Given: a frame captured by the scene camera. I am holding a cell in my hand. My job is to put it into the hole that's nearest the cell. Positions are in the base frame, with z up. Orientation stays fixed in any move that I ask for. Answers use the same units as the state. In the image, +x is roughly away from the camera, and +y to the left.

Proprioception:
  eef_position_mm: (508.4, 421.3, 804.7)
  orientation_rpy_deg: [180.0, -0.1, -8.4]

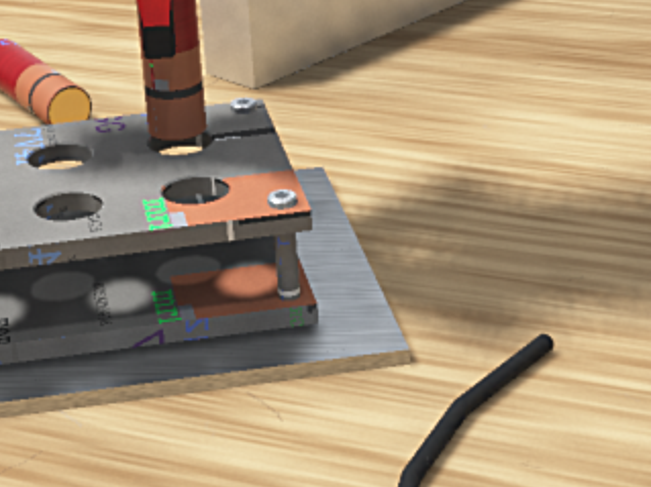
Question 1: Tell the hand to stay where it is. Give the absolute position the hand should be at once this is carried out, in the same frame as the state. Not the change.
(508.4, 421.3, 804.7)
